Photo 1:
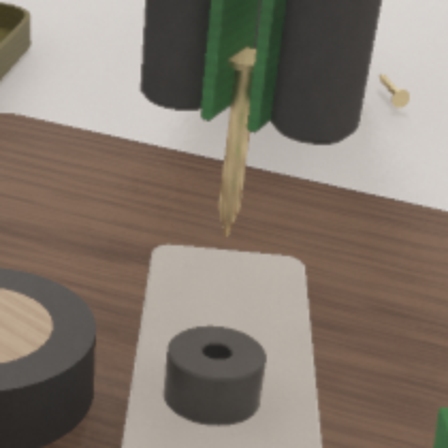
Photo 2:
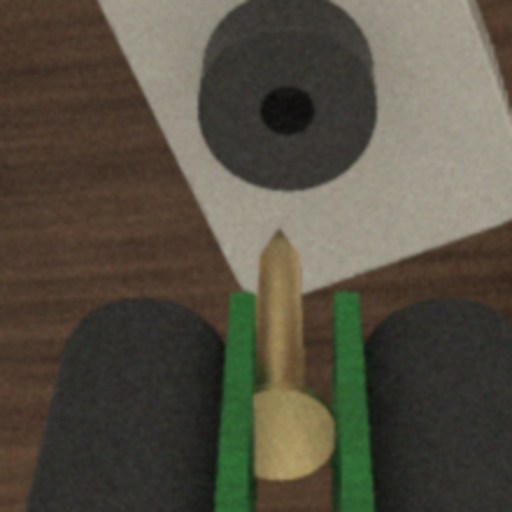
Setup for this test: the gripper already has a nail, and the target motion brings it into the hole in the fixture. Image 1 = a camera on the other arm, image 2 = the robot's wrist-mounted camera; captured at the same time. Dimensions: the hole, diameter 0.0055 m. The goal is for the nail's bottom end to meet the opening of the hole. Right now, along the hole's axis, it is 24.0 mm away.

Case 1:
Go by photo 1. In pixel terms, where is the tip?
(225, 236)

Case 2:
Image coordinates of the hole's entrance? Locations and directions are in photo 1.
(217, 350)

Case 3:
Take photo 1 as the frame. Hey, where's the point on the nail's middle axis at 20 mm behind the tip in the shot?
(239, 125)

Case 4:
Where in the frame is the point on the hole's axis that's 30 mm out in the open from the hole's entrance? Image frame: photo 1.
(234, 203)

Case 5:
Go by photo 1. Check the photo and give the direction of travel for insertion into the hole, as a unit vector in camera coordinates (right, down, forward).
[-0.09, 0.80, 0.60]

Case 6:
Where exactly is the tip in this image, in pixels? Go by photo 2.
(279, 231)

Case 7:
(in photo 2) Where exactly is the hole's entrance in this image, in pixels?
(287, 112)

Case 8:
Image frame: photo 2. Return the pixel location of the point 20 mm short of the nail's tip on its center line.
(279, 352)

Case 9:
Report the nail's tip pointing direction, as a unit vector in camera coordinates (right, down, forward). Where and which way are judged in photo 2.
[0.00, -0.53, 0.85]

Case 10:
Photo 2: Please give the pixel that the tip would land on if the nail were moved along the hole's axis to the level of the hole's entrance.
(281, 121)

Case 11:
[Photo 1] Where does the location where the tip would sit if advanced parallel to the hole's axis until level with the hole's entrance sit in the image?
(212, 352)

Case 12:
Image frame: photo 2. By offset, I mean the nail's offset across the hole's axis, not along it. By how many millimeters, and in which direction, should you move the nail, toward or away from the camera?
1.0 mm toward the camera

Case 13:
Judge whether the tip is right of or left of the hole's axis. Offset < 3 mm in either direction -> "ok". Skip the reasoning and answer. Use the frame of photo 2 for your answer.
ok

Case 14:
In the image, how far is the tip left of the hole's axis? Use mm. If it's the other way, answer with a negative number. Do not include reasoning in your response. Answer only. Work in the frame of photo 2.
0.6

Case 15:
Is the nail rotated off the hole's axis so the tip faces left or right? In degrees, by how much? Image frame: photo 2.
1° left

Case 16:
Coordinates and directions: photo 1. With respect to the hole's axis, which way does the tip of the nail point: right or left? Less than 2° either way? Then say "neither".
neither
